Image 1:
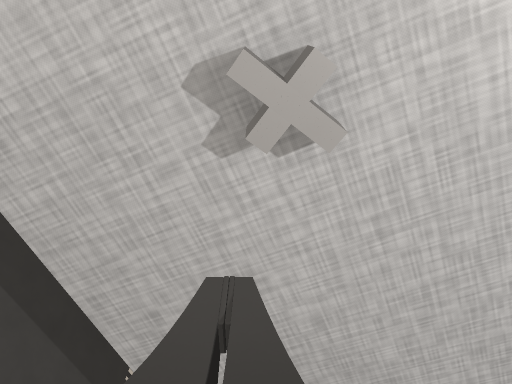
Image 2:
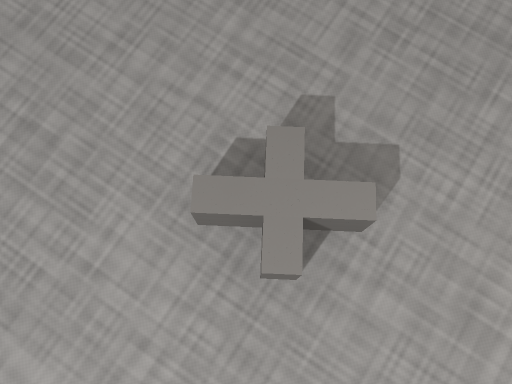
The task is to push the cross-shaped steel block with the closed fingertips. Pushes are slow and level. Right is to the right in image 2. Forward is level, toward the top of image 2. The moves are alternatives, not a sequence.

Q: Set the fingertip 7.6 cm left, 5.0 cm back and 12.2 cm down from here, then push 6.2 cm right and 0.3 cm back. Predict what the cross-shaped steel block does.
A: It slides along with almost no turn.

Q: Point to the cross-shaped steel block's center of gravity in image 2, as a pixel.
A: (281, 204)

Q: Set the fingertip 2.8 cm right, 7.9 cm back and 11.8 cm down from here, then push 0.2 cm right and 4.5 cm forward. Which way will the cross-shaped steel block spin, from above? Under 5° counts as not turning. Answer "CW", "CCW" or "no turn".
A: CCW

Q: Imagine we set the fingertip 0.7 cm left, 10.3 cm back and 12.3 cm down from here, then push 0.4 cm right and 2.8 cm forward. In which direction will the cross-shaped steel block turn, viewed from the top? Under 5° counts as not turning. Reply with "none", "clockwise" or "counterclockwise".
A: none

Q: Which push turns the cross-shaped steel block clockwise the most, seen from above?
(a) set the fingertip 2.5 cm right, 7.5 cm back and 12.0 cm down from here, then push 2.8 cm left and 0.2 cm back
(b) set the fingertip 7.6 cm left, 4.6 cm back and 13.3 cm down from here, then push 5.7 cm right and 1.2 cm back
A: (a)
